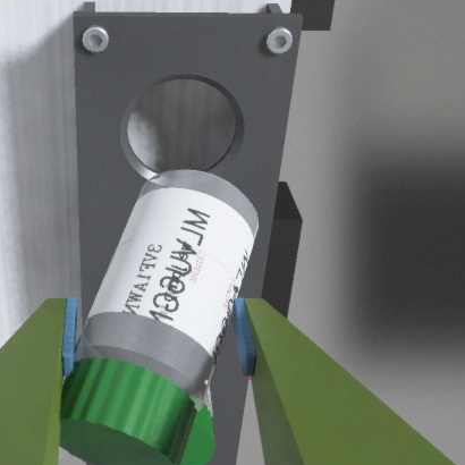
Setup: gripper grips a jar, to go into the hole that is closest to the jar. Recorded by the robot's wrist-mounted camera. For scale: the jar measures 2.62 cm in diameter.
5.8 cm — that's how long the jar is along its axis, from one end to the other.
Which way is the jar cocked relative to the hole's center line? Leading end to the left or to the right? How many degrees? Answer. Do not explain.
right, 23.5°

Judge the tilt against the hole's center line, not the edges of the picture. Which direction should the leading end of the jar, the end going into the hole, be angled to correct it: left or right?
left

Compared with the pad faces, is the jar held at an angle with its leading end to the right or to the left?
right

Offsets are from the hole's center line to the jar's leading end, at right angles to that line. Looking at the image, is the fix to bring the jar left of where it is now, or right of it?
The fix is to bring it left.

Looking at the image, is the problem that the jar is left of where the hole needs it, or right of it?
It's right of it.

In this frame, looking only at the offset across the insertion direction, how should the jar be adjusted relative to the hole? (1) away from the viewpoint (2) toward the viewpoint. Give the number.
1

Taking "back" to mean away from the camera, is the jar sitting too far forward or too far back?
too far forward

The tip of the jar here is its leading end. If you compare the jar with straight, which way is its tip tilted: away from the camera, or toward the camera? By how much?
Toward the camera, 17.4 degrees

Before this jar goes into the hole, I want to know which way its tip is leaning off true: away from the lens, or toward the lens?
Toward the lens
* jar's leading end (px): [201, 205]
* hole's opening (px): [182, 133]
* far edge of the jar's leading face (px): [211, 237]
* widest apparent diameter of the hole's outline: 110 px
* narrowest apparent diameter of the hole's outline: 98 px
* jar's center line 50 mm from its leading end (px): [125, 412]
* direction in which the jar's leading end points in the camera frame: [0.33, -0.80, 0.50]
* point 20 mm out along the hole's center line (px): [188, 169]
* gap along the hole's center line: 48.9 mm
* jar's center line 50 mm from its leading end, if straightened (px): [229, 366]
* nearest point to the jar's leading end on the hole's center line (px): [198, 233]
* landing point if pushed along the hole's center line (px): [184, 109]
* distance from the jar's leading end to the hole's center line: 7.2 mm
